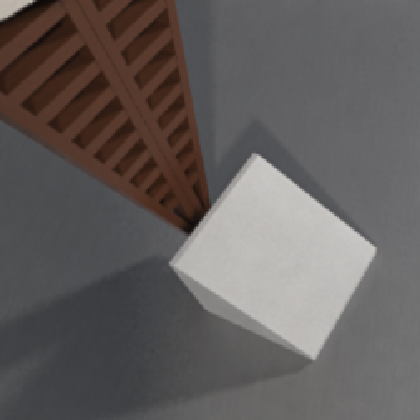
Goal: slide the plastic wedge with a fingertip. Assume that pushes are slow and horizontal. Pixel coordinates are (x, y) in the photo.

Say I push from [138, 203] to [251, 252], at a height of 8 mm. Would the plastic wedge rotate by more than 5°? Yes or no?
No

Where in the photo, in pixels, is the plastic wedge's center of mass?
[271, 257]

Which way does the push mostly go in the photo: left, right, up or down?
right
